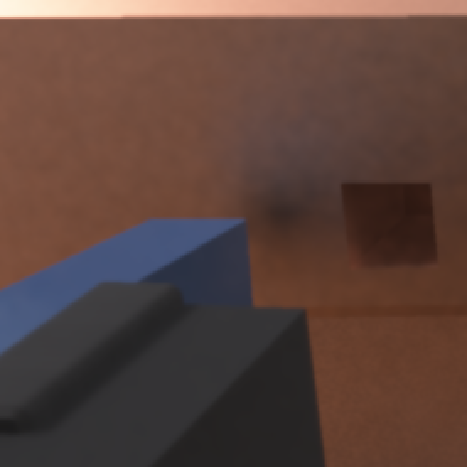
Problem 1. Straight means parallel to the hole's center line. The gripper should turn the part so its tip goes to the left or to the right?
So the tip goes to the right.
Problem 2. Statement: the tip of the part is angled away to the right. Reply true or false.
false
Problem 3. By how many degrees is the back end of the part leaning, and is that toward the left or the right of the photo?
3°, toward the right.
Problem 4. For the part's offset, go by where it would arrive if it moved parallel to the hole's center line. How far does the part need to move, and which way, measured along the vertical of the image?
1 mm toward the top
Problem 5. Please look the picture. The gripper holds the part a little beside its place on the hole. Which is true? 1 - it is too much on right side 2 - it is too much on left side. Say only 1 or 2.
2
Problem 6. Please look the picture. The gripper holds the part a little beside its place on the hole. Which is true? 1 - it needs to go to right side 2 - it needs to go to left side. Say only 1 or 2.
1
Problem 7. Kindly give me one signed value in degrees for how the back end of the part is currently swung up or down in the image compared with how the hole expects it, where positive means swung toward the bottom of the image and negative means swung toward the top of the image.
-4°
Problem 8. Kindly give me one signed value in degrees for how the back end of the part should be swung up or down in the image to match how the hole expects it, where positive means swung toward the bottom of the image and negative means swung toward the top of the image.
+4°
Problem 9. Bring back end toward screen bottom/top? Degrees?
Toward screen bottom, 4°
